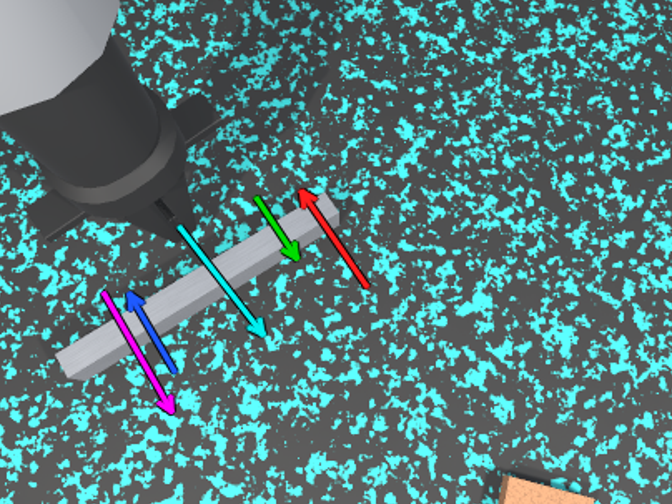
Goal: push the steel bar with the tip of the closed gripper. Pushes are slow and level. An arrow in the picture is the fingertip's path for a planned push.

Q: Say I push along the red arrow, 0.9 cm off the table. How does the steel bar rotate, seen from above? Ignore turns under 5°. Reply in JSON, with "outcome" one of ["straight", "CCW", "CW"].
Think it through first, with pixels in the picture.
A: The push goes from (366, 286) to (301, 191).
In the picture, it goes mostly up.
The center of mass is at (206, 285).
The push's line passes right of the center of mass.
Pushing up, right of the center of mass, turns it counterclockwise.
Answer: {"outcome": "CCW"}
